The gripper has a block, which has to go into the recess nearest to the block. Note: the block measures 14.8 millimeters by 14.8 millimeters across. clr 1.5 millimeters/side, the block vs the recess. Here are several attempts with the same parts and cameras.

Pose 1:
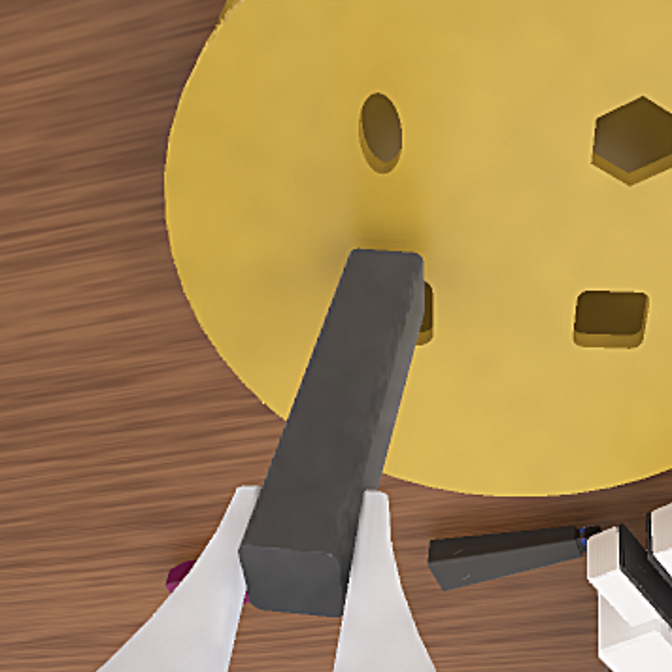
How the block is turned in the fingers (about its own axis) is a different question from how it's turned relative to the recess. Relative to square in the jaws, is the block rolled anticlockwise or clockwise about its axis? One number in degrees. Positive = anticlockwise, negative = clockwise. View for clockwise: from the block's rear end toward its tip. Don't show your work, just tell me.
0
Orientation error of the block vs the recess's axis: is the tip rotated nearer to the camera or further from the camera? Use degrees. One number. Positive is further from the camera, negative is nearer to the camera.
2
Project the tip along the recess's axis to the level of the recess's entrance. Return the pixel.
(390, 264)

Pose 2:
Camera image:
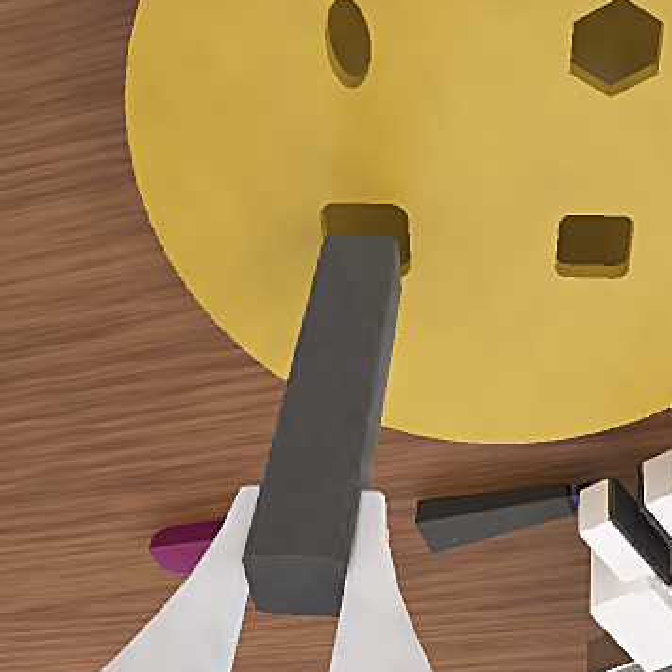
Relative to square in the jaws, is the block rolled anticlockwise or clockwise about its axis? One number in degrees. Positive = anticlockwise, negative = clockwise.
0
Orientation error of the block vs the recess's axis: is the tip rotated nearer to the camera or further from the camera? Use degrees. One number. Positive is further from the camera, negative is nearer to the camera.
0
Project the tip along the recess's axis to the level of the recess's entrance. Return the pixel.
(368, 238)
